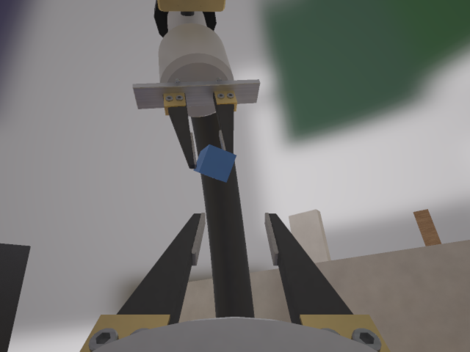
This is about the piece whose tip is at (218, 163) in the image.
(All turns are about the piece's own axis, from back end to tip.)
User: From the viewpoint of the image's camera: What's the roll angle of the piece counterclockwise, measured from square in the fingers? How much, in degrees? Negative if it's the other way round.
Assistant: -26

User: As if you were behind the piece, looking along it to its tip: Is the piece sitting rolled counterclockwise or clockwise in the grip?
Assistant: Counterclockwise

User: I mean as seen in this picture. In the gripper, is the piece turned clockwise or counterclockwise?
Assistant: Clockwise

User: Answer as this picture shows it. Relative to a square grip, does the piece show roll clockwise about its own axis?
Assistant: Yes
